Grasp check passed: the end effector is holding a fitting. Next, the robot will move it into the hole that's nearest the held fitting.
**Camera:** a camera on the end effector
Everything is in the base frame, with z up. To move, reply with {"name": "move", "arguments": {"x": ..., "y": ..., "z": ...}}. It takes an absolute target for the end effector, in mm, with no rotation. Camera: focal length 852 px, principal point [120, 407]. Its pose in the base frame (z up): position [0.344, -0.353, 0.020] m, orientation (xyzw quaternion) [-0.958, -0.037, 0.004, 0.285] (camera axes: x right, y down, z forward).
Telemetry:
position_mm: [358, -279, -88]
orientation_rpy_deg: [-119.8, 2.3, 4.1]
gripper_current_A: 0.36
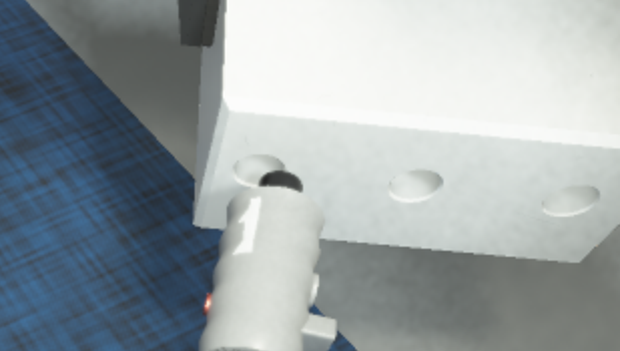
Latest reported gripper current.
0.36 A
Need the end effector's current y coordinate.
-279 mm
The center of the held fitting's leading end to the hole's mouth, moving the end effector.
{"name": "move", "arguments": {"x": 354, "y": -275, "z": -89}}
